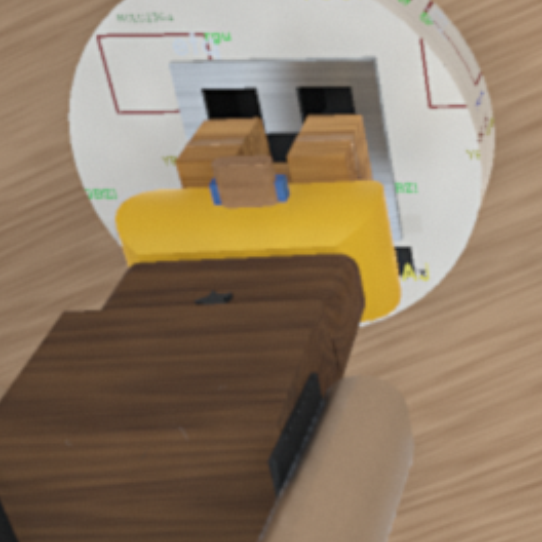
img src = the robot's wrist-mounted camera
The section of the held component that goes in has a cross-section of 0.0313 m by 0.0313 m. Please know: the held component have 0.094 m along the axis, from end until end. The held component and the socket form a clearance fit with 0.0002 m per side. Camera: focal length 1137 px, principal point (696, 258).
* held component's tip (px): (299, 182)
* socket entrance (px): (289, 156)
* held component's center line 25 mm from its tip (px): (270, 243)
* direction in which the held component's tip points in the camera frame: [-0.07, -0.52, 0.85]
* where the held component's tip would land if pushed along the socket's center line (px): (323, 146)
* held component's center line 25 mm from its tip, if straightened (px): (262, 237)
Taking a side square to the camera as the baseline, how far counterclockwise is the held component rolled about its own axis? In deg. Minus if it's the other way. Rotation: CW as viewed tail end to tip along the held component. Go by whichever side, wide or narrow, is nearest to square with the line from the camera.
+32
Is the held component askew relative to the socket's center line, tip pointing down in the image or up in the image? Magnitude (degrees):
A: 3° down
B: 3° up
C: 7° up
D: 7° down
B
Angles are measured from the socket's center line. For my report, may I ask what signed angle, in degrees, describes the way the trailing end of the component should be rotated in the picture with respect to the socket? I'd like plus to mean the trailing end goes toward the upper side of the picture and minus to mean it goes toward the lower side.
+3°
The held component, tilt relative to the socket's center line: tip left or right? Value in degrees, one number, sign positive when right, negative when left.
-3
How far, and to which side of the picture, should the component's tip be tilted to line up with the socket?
3° to the right
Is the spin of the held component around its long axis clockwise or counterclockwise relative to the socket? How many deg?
0°
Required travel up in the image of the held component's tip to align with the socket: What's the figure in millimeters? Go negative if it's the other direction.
-2.2
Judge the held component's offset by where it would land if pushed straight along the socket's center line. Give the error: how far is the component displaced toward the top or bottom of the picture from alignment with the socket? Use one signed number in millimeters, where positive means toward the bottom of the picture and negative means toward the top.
-2.2 mm
